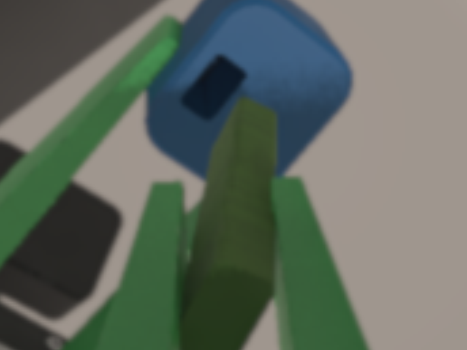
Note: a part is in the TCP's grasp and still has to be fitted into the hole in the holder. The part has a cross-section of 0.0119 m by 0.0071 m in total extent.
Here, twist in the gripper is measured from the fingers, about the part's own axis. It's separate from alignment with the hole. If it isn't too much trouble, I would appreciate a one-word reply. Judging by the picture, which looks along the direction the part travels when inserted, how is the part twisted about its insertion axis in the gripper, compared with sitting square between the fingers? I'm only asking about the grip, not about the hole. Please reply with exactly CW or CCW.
CW

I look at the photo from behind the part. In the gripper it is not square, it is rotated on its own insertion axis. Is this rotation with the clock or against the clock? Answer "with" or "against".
with

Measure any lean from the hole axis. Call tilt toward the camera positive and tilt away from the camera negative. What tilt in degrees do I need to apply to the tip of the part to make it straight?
+4.4°

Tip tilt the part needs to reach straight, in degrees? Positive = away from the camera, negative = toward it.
-4.4°

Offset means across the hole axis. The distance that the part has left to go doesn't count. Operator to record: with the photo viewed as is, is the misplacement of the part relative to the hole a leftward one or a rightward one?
Rightward

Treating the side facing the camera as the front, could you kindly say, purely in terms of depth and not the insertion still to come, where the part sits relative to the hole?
Behind it

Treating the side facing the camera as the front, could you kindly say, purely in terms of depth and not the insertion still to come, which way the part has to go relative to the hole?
Toward the front

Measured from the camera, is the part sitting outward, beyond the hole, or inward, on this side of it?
Outward

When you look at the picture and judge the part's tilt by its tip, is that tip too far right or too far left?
The tip is too far right.

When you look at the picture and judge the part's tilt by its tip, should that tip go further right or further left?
The tip should go further left.

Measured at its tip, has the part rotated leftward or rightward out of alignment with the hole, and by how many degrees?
Rightward, 7.0°

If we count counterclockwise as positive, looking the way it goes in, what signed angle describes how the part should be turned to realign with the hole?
-12.1°

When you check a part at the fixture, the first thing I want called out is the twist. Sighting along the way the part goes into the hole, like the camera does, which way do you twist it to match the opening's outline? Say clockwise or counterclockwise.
clockwise

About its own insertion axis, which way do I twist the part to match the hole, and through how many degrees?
Clockwise, through 12.1 degrees.
